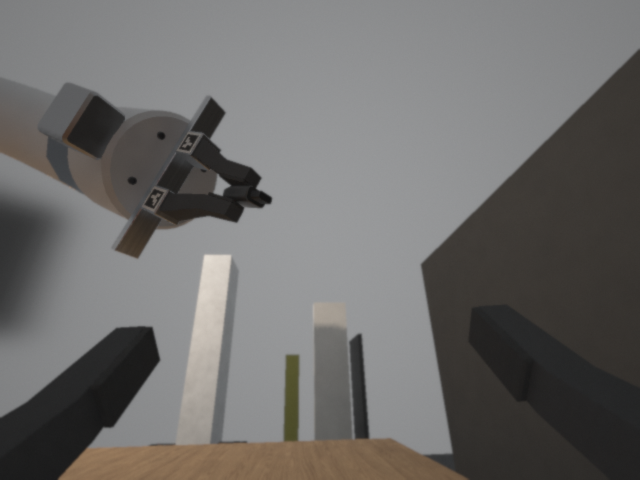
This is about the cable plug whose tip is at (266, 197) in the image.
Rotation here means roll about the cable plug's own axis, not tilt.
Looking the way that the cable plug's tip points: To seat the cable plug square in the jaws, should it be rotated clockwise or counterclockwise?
counterclockwise
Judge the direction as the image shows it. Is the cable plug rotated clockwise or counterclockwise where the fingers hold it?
counterclockwise
